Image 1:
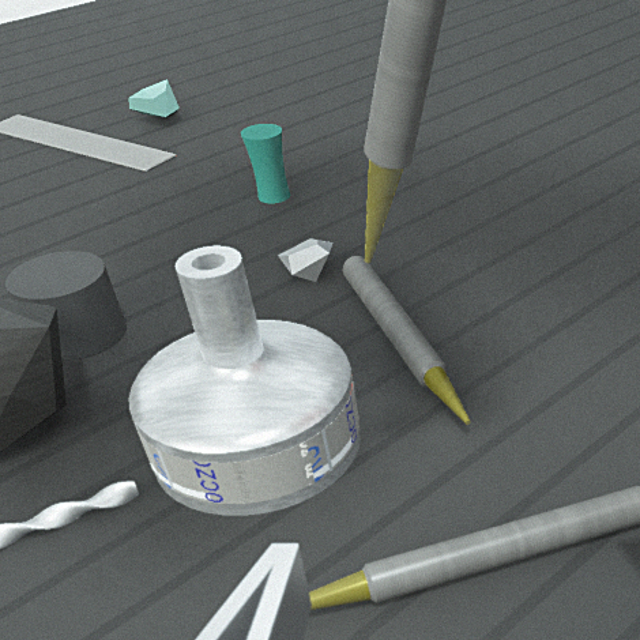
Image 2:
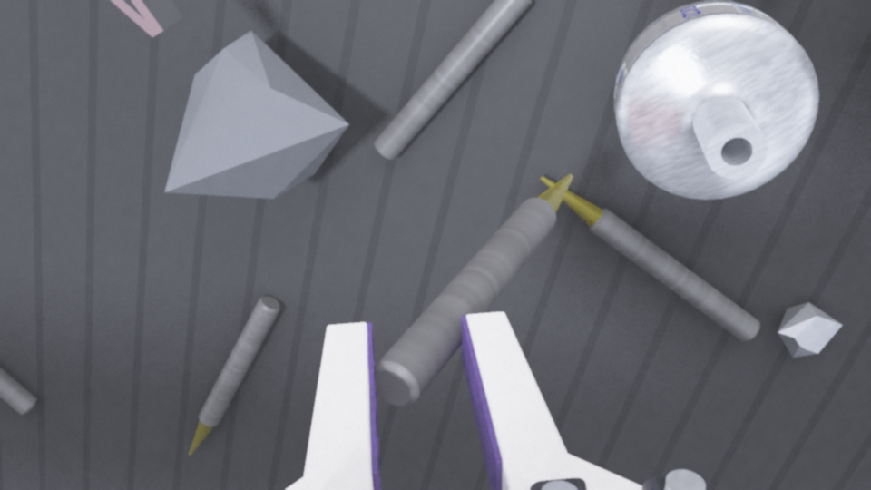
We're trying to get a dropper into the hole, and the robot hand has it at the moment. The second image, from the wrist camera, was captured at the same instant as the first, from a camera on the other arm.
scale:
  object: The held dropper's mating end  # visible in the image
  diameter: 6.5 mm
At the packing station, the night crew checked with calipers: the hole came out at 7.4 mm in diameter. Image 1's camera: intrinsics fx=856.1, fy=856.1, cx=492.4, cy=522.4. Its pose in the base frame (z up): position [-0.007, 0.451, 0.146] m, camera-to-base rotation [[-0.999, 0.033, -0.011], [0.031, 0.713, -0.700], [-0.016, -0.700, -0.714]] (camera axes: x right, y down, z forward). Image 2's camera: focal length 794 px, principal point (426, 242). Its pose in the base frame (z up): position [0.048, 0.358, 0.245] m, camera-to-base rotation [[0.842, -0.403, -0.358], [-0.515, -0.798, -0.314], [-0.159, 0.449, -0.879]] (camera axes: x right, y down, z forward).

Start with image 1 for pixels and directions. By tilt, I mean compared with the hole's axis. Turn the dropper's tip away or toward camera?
toward

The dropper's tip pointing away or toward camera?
away

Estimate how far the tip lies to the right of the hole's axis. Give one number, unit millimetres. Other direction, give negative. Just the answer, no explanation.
32.4

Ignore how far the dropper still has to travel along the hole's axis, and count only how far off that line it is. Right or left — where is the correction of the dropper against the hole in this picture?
Left

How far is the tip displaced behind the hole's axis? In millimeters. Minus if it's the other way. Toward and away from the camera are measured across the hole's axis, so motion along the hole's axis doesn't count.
-23.7

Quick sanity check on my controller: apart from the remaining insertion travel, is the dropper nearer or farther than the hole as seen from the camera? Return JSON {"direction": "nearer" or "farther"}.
{"direction": "nearer"}
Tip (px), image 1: (367, 261)
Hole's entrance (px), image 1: (208, 261)
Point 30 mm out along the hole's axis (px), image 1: (169, 120)
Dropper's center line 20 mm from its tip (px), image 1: (384, 172)
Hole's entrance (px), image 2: (736, 151)
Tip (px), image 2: (570, 176)
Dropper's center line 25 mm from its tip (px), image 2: (535, 218)
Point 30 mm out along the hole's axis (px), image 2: (762, 201)
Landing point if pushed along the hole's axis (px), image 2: (570, 165)
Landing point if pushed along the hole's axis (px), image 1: (372, 293)

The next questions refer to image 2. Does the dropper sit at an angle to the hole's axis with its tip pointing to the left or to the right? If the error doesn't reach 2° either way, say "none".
Right
